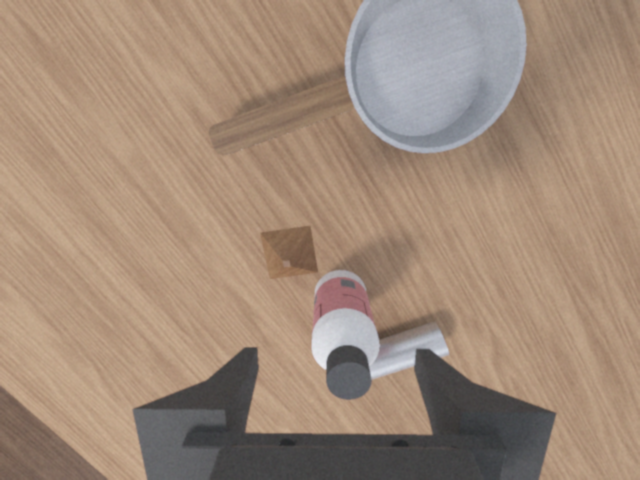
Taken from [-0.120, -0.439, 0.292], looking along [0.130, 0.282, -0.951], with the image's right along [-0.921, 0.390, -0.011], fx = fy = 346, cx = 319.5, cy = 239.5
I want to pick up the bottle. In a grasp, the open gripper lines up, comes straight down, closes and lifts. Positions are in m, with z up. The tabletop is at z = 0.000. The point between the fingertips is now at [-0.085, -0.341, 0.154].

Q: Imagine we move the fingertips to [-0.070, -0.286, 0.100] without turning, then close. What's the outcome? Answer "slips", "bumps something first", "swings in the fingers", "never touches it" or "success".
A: success

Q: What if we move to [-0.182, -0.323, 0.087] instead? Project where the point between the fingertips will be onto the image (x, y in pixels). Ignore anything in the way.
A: [484, 263]

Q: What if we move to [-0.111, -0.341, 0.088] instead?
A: [369, 280]

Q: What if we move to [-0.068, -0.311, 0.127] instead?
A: [325, 377]

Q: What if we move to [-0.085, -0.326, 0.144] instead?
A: [346, 368]
